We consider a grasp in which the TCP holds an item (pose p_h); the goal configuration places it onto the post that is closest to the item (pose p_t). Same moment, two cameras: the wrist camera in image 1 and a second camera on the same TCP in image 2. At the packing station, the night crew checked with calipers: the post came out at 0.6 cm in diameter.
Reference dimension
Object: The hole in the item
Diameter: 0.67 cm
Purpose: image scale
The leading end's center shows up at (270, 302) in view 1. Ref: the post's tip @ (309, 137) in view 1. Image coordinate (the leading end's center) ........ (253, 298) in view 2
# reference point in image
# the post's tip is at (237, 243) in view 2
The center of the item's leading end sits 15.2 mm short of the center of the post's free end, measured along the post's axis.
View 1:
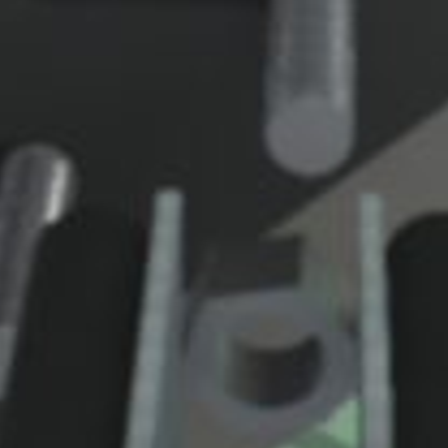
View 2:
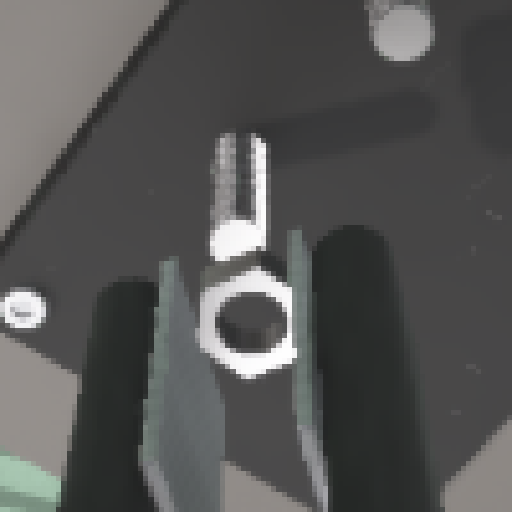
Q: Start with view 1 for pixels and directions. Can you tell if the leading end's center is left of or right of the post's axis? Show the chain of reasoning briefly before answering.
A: Leading end at (270, 302), post at (309, 137)
Gap along the axis ≈ 15.2 mm
Pushed straight on, it lands at (276, 161)
Its miss has a component of 32.1 px left
Scale that way ≈ 15.02 px/mm
Offset = 32.1 / 15.02 = 2.1 mm
Final answer: Left
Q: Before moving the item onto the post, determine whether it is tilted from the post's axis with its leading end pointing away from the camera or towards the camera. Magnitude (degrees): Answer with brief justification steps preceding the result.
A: If it were straight, the item would be seen about 35° from end-on
It's seen about 39° from end-on
Its back end leans 39 - 35 = 4° away from the camera, so its leading end points towards the camera
Final answer: 4° towards
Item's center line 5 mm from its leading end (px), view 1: (268, 360)
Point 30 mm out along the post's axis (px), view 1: (304, 445)
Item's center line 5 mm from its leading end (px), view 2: (252, 323)
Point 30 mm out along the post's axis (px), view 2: (233, 408)
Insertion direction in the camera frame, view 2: [0.00, -0.47, 0.88]
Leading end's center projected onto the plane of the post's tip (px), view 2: (253, 223)
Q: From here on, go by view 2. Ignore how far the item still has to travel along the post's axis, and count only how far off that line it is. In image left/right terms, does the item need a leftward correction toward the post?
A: Yes
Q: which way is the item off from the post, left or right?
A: right
